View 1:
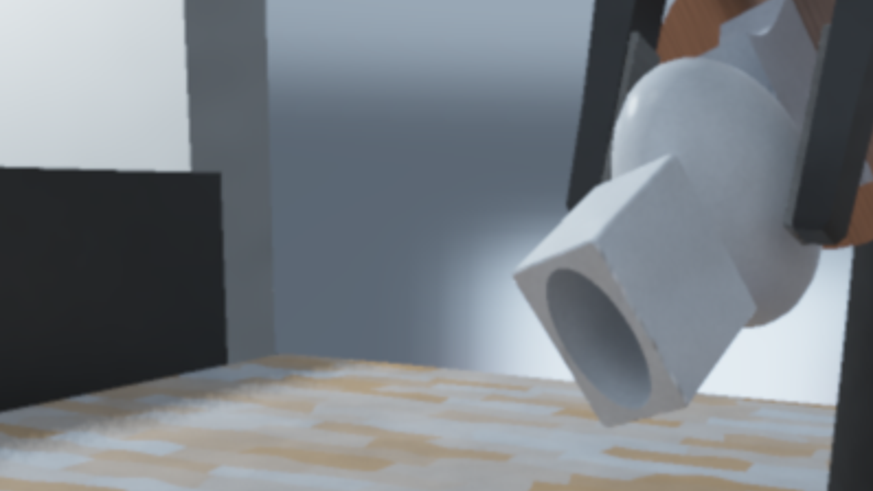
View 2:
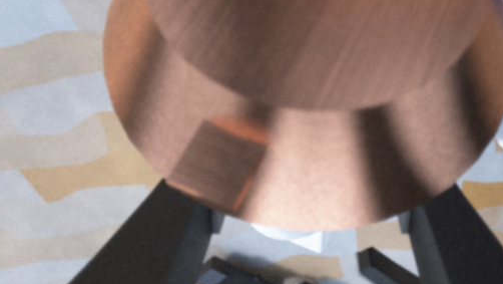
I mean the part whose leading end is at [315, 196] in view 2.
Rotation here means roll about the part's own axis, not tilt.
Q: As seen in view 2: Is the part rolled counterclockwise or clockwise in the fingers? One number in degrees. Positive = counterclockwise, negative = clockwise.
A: -23
